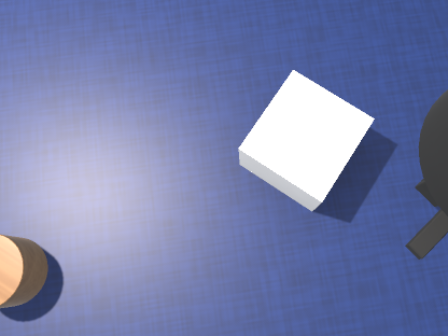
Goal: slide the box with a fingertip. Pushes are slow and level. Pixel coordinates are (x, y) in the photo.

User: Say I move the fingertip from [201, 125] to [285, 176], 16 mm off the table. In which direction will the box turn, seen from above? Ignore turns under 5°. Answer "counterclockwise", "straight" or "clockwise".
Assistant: counterclockwise
